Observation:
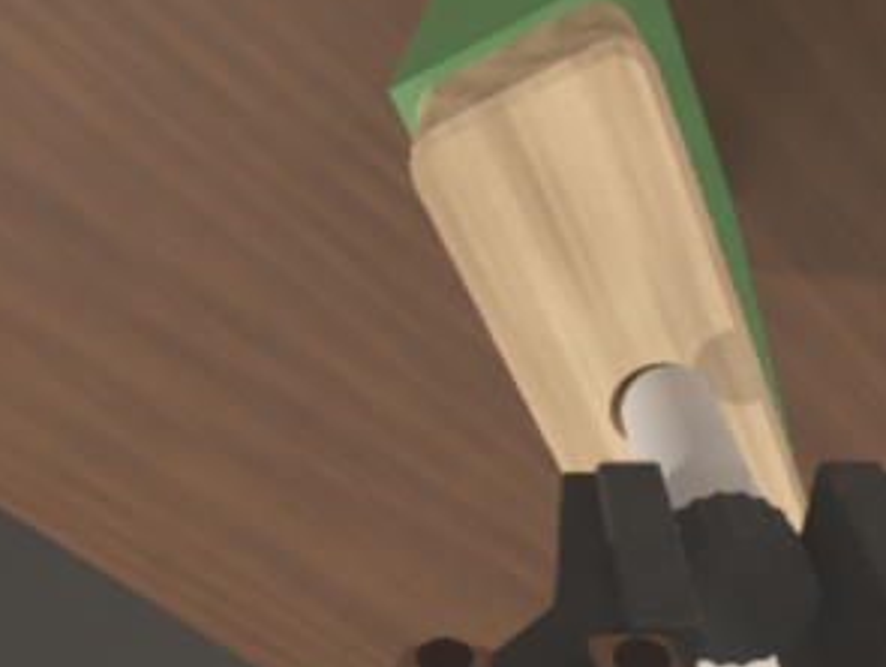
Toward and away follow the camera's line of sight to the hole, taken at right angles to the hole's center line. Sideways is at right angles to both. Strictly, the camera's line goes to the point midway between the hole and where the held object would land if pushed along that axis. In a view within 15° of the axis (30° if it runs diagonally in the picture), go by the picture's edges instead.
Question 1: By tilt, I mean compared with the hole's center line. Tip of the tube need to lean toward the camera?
Yes
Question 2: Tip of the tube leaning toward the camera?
No
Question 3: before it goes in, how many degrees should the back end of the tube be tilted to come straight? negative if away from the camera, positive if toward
-7°
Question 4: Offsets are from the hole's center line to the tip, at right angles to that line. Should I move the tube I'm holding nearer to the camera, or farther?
I should move it farther.
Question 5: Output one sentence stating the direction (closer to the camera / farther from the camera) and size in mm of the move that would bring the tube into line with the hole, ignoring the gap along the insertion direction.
Move it 5.6 mm farther from the camera.
